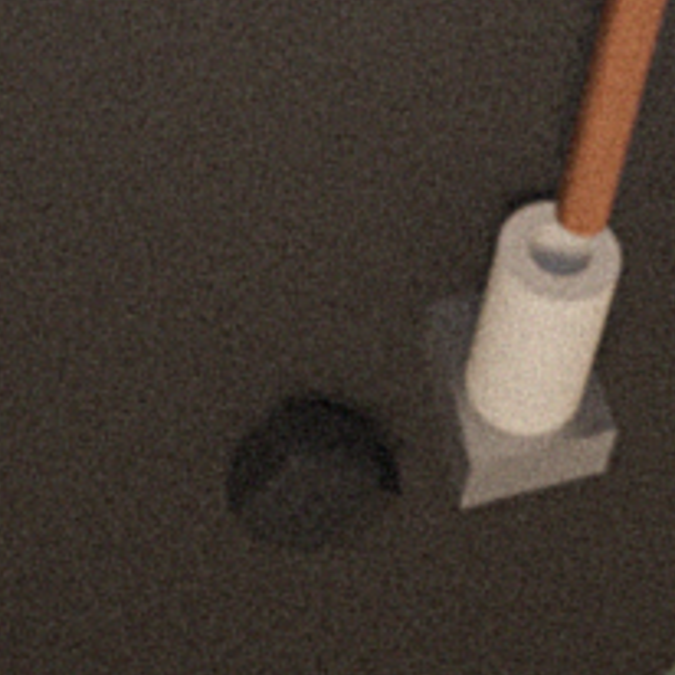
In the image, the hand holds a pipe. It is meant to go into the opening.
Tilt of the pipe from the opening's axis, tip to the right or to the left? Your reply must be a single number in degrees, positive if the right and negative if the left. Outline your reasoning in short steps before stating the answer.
Tip at (581, 214)
30 mm back along its center line: (621, 55)
If it were straight, that would be at (626, 54)
The difference has a component of 4.5 px to the left
At about 6.72 px/mm, that's 4.5 / 6.72 = 0.7 mm
Its rear end leans asin(0.7 / 30) = 1° that way, so its tip points to the right
Answer: 1

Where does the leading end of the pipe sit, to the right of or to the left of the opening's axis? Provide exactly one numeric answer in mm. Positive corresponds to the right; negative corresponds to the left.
1.6

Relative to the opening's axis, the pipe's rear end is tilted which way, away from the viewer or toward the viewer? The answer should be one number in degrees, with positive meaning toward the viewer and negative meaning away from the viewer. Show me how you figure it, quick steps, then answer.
If it were straight, the pipe would be seen about 48° from end-on
It's seen about 47° from end-on
Its rear end leans 48 - 47 = 1° toward the viewer, so its tip points away from the viewer
Answer: 1

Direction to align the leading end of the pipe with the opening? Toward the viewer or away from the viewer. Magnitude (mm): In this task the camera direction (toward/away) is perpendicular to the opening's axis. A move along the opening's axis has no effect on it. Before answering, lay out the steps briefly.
Tip at (581, 214), opening at (560, 250)
Gap along the axis ≈ 9.9 mm
Pushed straight in, it lands at (567, 264)
Its miss has a component of 11.5 px toward the viewer
Scale that way ≈ 4.91 px/mm
Offset = 11.5 / 4.91 = 2.3 mm
Answer: 2.3 mm away
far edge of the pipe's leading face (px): (586, 194)
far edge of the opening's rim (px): (567, 226)
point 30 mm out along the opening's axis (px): (603, 96)
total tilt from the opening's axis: 2 degrees
